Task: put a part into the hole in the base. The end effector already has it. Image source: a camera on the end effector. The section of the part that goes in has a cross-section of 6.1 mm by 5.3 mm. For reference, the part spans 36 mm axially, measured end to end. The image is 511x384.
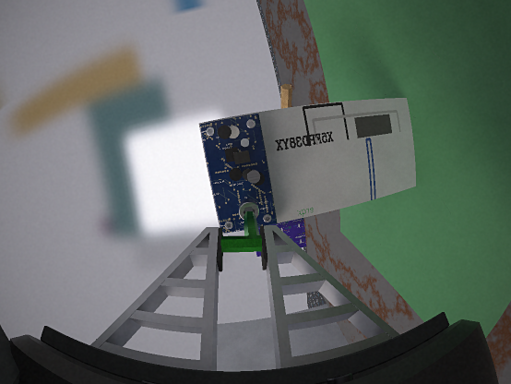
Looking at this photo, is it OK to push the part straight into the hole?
No. Roll the part 8.7° anticlockwise, as seen from its back end. Then slide it straight in.
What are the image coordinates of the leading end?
(249, 215)
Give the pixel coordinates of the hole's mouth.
(249, 211)
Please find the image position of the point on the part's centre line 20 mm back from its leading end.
(251, 230)
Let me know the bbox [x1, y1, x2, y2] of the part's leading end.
[243, 210, 255, 220]
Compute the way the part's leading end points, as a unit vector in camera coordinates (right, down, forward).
[-0.01, -0.11, 0.99]
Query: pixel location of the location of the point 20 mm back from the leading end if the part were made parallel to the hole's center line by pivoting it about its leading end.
(251, 230)
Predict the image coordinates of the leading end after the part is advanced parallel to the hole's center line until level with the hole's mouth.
(249, 211)
